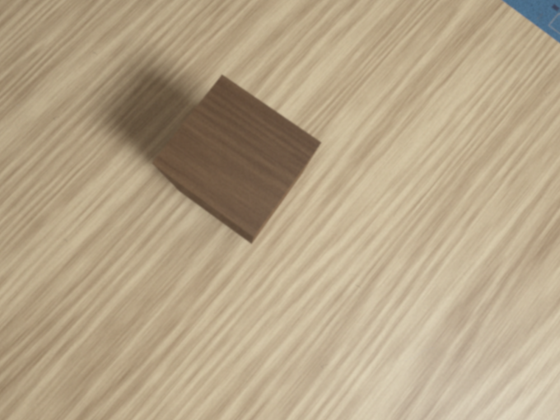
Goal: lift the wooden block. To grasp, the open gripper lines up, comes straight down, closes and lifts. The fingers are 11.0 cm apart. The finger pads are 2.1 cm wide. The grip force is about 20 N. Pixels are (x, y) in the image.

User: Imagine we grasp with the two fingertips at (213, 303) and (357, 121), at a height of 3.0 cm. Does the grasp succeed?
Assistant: Yes.
